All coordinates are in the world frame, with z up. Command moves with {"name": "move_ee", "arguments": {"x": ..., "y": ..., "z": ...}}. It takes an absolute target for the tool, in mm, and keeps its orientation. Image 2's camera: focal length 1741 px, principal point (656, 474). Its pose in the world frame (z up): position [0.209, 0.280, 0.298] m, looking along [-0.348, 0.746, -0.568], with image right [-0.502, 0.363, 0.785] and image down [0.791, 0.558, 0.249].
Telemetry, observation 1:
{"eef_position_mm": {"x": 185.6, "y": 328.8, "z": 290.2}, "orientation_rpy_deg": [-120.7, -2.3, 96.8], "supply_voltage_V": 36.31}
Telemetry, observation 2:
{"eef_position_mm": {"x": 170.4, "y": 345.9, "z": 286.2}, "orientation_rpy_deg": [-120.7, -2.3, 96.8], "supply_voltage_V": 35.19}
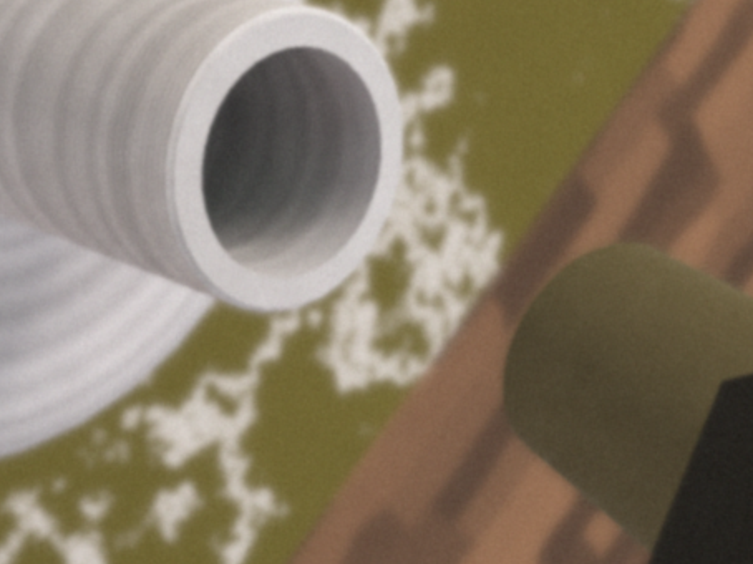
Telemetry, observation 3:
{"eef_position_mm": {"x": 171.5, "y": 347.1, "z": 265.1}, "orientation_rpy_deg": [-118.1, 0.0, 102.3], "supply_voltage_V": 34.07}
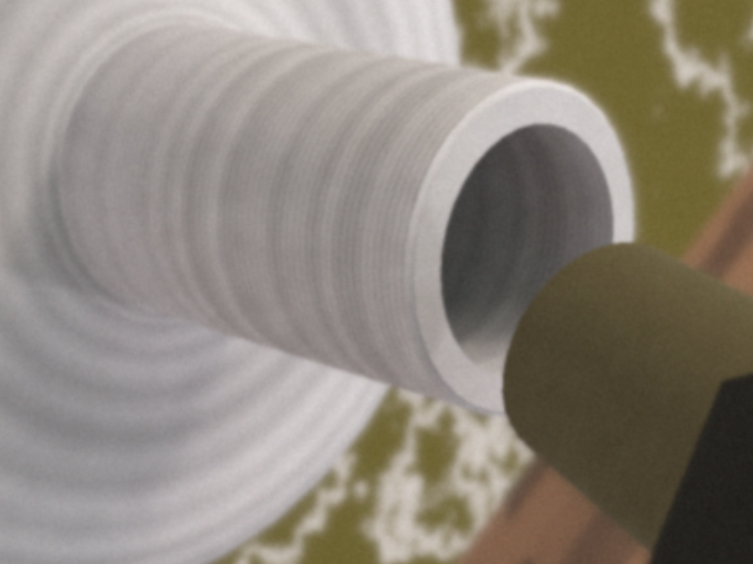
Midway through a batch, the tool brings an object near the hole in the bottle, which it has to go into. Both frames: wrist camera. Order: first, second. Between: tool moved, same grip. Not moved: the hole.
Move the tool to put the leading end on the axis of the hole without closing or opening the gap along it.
{"name": "move_ee", "arguments": {"x": 165.4, "y": 348.2, "z": 265.1}}
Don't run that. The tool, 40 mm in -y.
{"name": "move_ee", "arguments": {"x": 171.5, "y": 307.1, "z": 265.1}}
